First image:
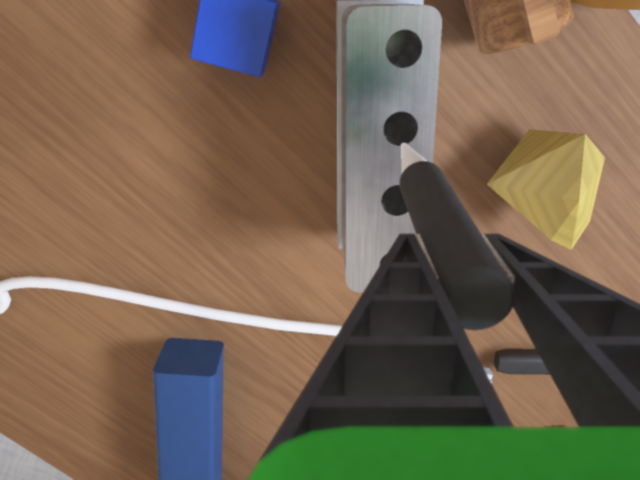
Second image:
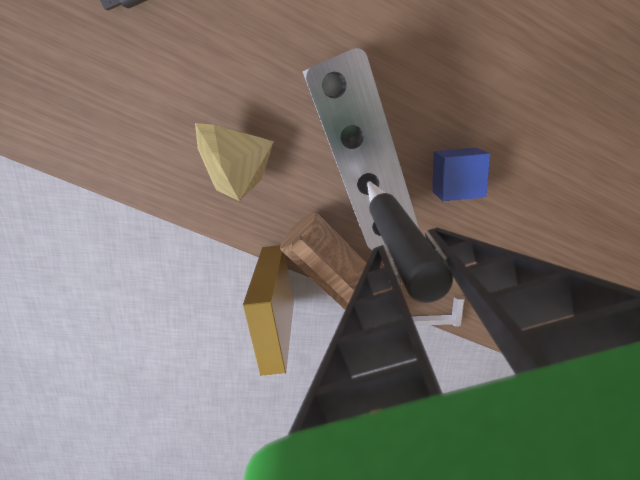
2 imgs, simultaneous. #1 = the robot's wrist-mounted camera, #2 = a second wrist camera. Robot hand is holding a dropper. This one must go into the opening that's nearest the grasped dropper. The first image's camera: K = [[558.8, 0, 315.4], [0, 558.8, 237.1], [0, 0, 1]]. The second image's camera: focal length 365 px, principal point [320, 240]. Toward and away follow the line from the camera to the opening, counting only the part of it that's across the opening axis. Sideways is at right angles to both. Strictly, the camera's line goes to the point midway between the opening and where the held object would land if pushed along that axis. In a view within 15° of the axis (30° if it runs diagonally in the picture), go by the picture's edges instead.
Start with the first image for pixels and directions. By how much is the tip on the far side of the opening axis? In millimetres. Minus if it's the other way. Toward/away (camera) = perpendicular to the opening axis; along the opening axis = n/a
2.9

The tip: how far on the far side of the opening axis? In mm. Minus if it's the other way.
2.9

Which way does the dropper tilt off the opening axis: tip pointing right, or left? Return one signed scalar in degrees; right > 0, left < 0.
1

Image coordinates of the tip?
[403, 145]

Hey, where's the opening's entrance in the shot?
[400, 128]

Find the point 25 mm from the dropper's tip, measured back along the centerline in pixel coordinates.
[413, 164]

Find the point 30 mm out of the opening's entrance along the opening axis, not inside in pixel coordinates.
[412, 148]

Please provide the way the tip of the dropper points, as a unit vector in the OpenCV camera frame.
[0.02, -0.40, 0.92]

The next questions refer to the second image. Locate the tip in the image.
[369, 183]

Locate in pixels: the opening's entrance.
[368, 184]

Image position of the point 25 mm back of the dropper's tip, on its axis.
[376, 195]

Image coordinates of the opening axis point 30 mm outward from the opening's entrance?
[375, 198]

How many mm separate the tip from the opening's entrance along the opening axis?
12.2 mm

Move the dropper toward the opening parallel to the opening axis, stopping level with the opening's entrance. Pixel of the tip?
[366, 178]

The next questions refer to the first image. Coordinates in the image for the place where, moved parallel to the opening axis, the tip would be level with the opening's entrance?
[399, 138]
